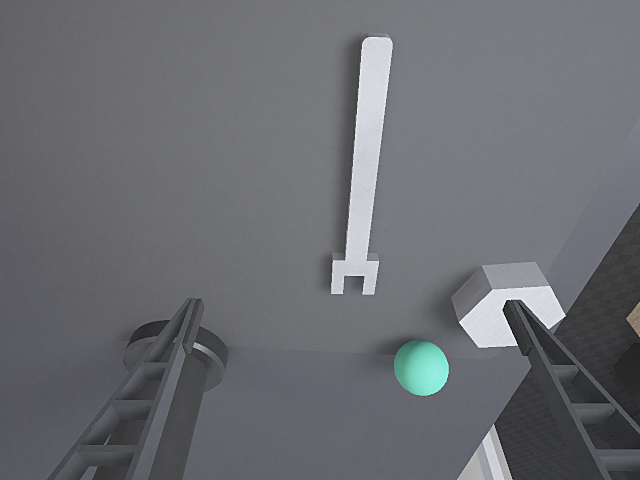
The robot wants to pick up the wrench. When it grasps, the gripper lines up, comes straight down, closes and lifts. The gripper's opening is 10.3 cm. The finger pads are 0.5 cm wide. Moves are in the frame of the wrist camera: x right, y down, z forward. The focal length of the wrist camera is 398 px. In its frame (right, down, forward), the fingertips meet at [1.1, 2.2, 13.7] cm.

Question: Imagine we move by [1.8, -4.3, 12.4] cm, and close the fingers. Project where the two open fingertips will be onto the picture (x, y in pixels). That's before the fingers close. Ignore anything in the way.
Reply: [285, 207] and [443, 207]

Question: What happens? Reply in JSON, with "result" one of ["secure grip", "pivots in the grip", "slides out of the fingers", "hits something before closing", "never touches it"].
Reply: {"result": "secure grip"}

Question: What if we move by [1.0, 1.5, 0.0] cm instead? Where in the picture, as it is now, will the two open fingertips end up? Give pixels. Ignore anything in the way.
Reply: [231, 347] and [531, 349]

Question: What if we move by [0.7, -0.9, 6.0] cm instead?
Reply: [253, 266] and [461, 267]
